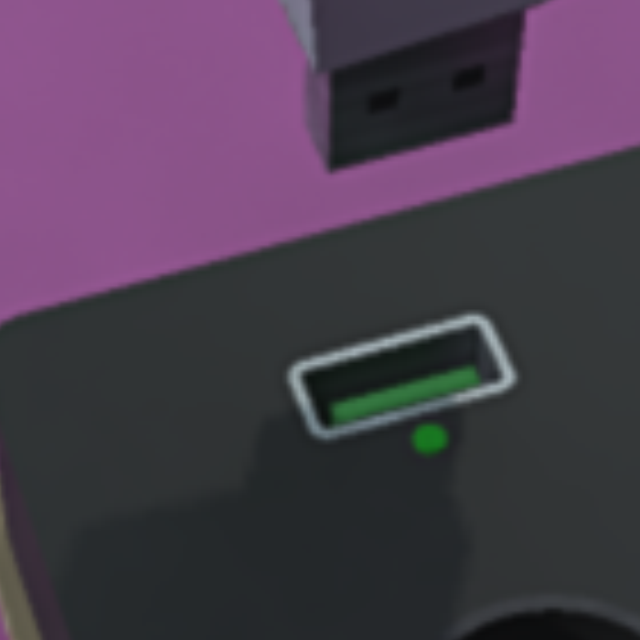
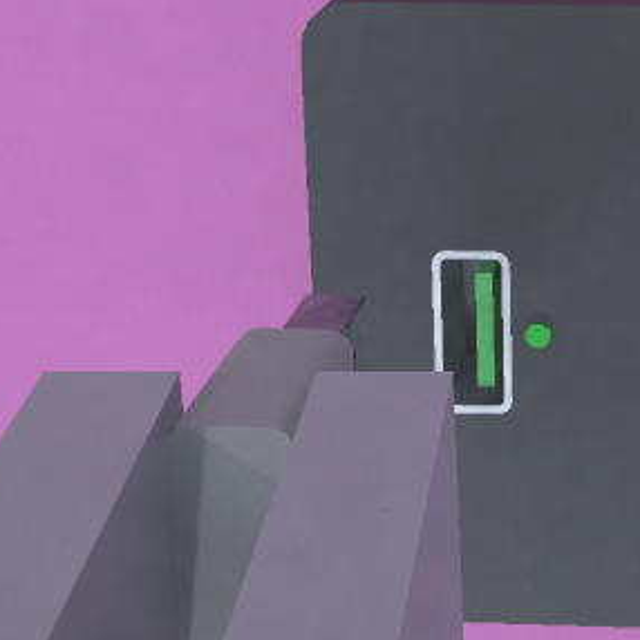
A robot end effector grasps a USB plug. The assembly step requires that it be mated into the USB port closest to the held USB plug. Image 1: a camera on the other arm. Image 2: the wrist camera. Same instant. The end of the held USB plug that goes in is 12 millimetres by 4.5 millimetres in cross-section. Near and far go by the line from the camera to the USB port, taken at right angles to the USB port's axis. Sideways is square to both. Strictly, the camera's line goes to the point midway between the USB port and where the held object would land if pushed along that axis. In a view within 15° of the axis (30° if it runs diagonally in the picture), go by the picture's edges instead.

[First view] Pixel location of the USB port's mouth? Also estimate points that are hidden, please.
(401, 376)

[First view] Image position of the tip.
(408, 124)

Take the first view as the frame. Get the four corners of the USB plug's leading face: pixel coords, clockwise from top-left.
(302, 122), (488, 72), (515, 125), (326, 176)

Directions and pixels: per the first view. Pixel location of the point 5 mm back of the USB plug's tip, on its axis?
(412, 69)

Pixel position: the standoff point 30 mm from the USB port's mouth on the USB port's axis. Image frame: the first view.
(422, 66)

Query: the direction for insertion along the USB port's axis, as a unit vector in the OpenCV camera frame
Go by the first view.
[0.10, 0.54, 0.83]

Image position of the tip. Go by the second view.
(339, 372)

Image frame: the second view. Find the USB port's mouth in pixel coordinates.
(472, 332)

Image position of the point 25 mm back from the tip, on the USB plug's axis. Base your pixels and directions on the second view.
(253, 521)

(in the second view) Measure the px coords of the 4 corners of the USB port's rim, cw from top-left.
(439, 257), (501, 259), (504, 406), (443, 404)

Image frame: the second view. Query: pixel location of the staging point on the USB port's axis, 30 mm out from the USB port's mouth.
(407, 488)

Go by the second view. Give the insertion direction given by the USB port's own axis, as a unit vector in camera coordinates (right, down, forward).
[0.06, -0.29, 0.96]

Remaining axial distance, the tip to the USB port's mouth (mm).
16 mm

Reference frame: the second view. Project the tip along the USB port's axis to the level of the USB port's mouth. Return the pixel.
(380, 301)

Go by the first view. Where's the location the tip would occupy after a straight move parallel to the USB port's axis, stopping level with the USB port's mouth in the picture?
(398, 279)

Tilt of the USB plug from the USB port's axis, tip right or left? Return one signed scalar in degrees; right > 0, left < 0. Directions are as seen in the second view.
0
